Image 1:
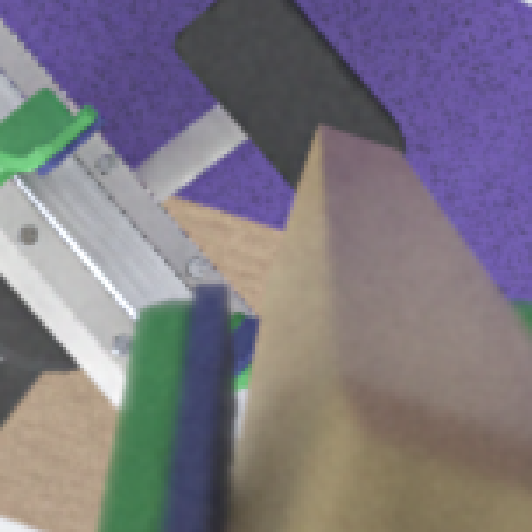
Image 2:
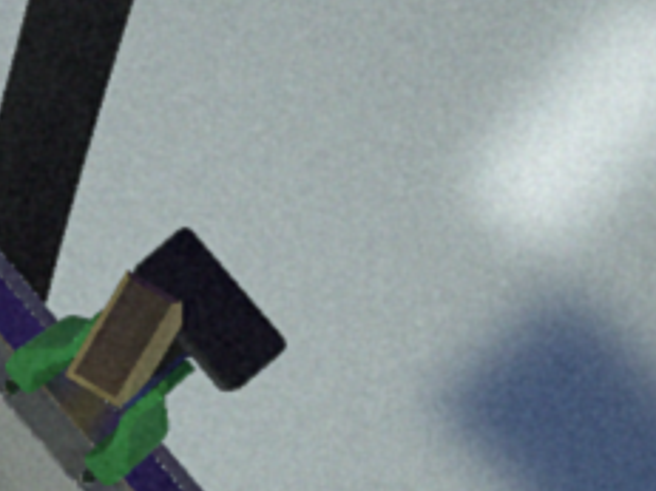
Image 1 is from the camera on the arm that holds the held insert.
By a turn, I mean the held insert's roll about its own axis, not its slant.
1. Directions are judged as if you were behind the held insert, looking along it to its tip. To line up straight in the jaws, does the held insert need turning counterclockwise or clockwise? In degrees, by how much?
Counterclockwise, 18.5°
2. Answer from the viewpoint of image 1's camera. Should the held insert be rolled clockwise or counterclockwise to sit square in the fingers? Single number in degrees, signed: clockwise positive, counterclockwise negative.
-18.5
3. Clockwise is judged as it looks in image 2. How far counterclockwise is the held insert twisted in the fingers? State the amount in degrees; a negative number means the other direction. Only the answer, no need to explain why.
+18.5
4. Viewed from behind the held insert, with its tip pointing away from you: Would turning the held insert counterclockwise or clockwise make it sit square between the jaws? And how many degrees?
Counterclockwise, 18.5°
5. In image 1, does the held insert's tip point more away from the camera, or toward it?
Away
